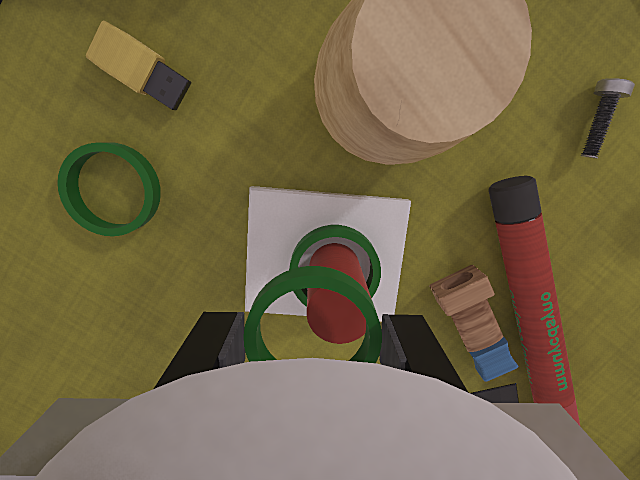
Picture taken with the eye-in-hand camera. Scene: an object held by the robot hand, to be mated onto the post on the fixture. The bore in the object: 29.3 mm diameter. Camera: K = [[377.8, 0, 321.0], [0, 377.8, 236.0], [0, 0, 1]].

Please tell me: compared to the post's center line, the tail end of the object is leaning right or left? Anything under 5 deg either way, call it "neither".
neither
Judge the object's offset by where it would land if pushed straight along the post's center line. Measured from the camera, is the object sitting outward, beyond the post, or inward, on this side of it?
Inward
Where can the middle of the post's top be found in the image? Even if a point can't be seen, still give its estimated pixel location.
x=340, y=313
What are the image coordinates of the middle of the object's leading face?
x=313, y=326
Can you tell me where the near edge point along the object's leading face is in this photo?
x=309, y=265
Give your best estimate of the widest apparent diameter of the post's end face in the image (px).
68
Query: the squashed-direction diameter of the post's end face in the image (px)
62
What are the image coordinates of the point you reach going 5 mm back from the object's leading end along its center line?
x=313, y=335
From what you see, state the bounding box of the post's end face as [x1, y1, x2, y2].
[306, 281, 374, 343]
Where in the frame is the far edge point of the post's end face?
x=341, y=343
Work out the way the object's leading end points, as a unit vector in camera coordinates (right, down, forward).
[-0.01, -0.25, 0.97]
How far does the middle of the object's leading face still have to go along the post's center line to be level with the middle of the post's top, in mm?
8.6 mm
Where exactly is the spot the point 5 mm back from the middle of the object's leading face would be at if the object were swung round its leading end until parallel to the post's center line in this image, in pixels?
x=313, y=335
